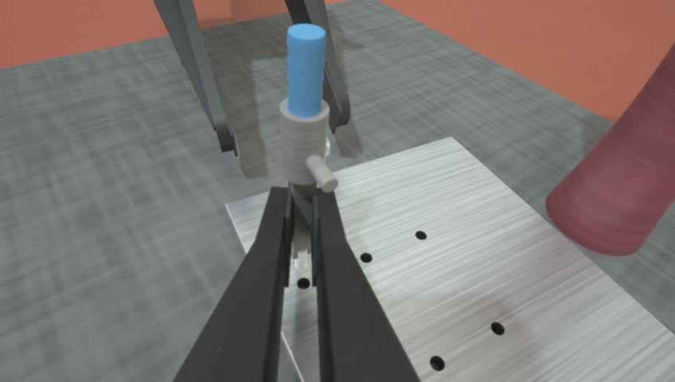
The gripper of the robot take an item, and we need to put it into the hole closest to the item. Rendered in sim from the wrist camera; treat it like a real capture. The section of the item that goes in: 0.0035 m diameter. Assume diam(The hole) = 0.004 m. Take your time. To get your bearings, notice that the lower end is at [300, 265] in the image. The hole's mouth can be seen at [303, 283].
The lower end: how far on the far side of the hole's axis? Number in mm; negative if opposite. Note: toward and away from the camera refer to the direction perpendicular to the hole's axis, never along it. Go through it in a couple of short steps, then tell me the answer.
Lower end at [300, 265], hole at [303, 283]
Gap along the axis ≈ 4.8 mm
Pushed straight in, it lands at [300, 273]
Its miss has a component of 9.5 px away from the camera
Scale that way ≈ 2.87 px/mm
Offset = 9.5 / 2.87 = 3.3 mm
So: +3.3

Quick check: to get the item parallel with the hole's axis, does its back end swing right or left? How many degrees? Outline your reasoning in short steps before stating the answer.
Lower end at [300, 265]
50 mm back along its center line: [304, 127]
If it were straight, that would be at [303, 127]
The difference has a component of 0.7 px right
At about 4.93 px/mm, that's 0.7 / 4.93 = 0.1 mm
Its back end leans asin(0.1 / 50) = 0° that way
So: 0 degrees

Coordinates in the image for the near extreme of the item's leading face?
[300, 270]

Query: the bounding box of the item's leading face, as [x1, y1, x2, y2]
[294, 260, 306, 270]

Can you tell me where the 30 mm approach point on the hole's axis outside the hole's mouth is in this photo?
[305, 218]

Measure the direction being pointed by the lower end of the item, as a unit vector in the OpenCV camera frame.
[-0.08, 0.69, 0.72]

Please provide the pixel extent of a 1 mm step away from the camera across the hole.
2.9
